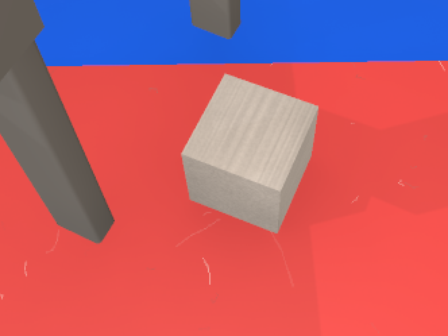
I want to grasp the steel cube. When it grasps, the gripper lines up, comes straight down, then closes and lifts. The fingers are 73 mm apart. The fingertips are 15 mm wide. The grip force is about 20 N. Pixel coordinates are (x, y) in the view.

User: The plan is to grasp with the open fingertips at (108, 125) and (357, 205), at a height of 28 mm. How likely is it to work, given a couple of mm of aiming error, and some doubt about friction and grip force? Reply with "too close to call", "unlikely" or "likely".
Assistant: too close to call
